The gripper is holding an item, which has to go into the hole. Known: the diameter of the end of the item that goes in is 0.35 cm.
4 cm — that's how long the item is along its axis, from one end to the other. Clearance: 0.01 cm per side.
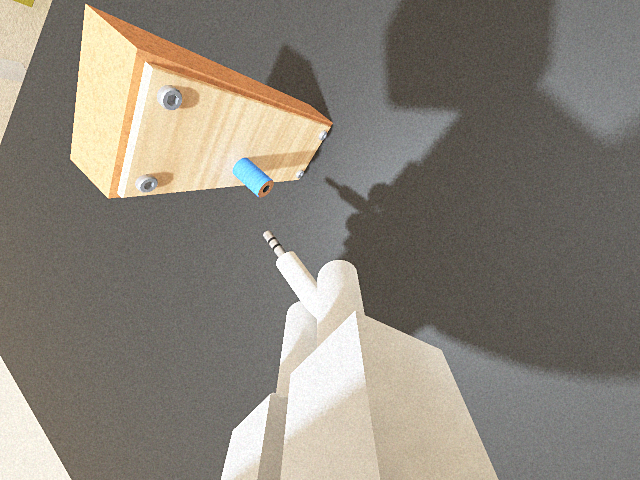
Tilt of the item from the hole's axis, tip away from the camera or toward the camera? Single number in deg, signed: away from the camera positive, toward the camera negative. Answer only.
17

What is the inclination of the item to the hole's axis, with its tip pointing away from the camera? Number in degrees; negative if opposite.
17

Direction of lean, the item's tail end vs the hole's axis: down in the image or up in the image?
down

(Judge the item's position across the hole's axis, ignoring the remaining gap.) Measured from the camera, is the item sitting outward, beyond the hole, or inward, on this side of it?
Inward

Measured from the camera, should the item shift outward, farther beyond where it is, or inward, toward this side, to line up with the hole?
Outward

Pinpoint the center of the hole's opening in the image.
(266, 188)

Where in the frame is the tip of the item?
(266, 232)

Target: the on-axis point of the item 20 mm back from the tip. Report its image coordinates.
(294, 271)

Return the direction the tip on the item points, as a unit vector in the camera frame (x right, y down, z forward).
[-0.58, -0.69, 0.44]

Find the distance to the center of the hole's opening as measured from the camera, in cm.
11.1 cm

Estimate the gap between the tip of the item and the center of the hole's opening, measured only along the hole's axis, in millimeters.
14.9

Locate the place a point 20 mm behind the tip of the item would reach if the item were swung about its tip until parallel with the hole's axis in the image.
(304, 267)

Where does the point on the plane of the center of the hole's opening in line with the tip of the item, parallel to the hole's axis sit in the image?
(239, 208)
